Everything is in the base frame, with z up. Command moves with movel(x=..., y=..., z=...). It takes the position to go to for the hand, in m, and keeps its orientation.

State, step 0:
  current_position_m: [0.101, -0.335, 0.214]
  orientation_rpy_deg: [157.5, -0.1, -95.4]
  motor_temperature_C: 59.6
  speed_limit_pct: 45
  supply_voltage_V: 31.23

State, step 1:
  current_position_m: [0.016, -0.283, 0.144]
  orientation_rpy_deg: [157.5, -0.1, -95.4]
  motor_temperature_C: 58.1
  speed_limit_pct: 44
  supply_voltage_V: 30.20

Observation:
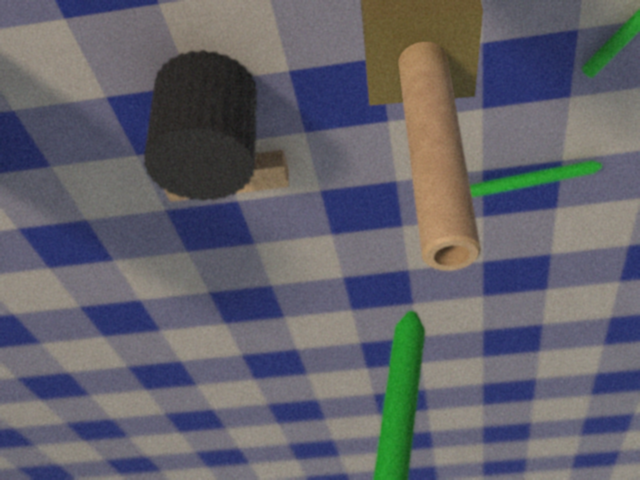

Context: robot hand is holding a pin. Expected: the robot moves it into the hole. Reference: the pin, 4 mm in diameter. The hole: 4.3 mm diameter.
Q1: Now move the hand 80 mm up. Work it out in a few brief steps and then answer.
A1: Now at [0.016, -0.283, 0.144]
Move by [0.000, 0.000, 0.080]
x: 0.016 + 0.000 = 0.016
y: -0.283 + 0.000 = -0.283
z: 0.144 + 0.080 = 0.224
=> movel(x=0.016, y=-0.283, z=0.224)
